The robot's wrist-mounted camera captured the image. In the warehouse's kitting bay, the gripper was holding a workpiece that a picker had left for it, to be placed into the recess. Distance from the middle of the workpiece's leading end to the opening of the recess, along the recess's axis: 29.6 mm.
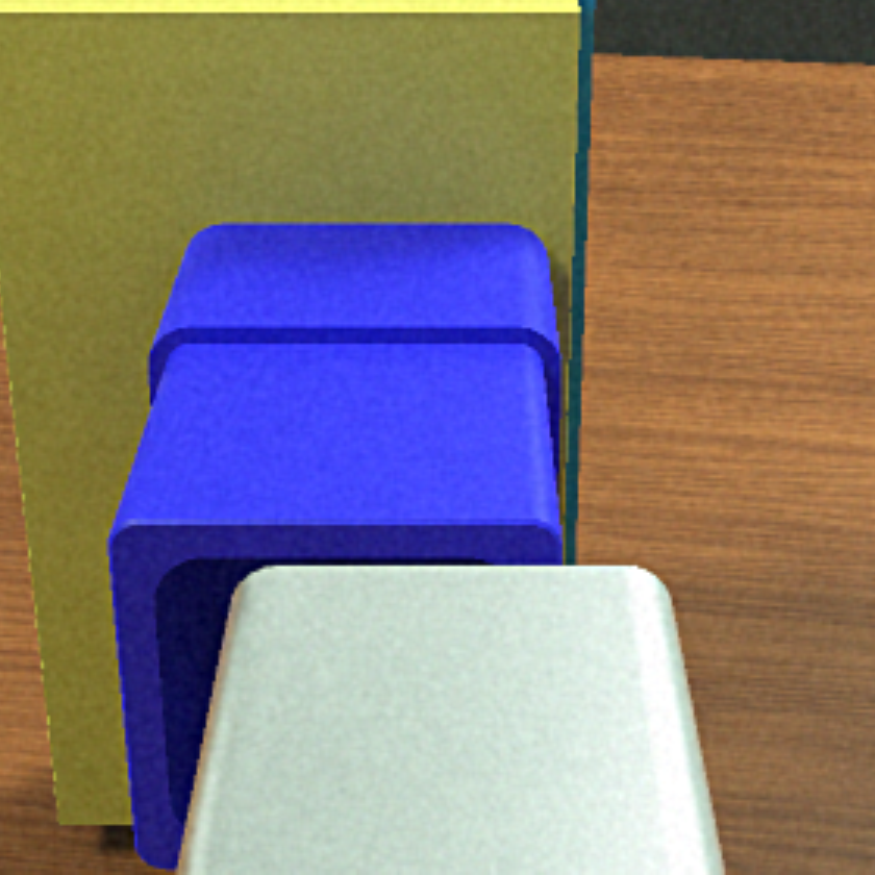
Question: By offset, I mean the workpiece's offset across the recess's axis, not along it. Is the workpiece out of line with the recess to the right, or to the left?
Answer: right

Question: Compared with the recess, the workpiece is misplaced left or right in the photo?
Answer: Right

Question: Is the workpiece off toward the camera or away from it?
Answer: toward

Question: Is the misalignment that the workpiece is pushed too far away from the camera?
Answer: No

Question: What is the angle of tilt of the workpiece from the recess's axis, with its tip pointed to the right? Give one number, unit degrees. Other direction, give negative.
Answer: 0

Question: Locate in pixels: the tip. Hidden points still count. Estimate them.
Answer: (451, 735)

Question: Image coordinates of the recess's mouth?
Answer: (339, 705)

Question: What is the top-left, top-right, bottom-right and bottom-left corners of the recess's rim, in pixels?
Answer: (150, 557), (519, 557), (514, 842), (173, 842)

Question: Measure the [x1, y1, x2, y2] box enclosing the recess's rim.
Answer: [150, 557, 519, 842]

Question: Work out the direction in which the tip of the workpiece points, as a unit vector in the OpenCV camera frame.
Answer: [0.00, -0.36, 0.93]

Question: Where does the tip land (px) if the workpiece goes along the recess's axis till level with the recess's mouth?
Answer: (451, 499)
